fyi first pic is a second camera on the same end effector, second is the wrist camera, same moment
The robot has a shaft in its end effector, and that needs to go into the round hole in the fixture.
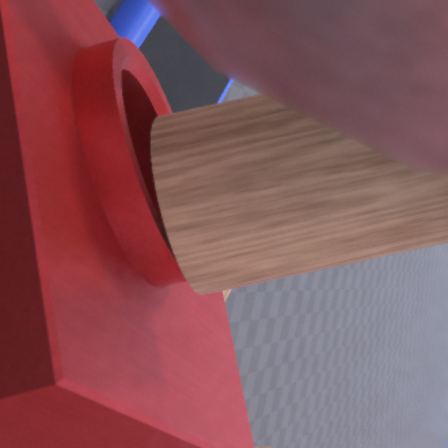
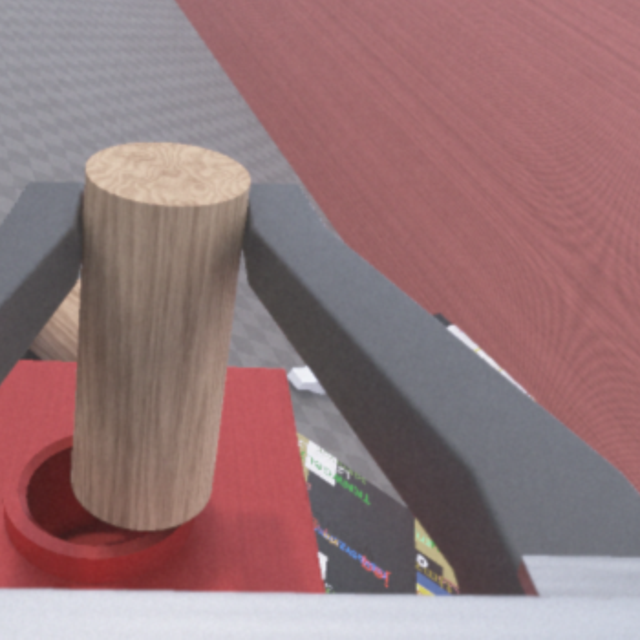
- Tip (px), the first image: [182, 206]
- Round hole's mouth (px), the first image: [164, 159]
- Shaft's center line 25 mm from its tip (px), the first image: [359, 168]
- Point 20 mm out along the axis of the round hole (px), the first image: [301, 122]
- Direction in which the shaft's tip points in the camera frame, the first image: [-0.98, 0.21, 0.03]
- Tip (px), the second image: [141, 478]
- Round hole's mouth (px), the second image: [100, 484]
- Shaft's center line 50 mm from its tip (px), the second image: [163, 225]
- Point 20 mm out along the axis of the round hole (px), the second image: [99, 392]
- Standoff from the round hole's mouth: 1.2 mm
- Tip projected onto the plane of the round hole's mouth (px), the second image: [141, 483]
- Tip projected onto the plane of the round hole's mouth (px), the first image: [174, 208]
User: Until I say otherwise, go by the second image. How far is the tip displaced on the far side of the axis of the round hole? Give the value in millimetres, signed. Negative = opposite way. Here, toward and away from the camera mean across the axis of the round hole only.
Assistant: 0.1
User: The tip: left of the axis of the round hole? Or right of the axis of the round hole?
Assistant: Right
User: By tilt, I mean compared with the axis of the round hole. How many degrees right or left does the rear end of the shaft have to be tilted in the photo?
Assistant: 3° left.
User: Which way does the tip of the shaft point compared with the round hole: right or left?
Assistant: Left
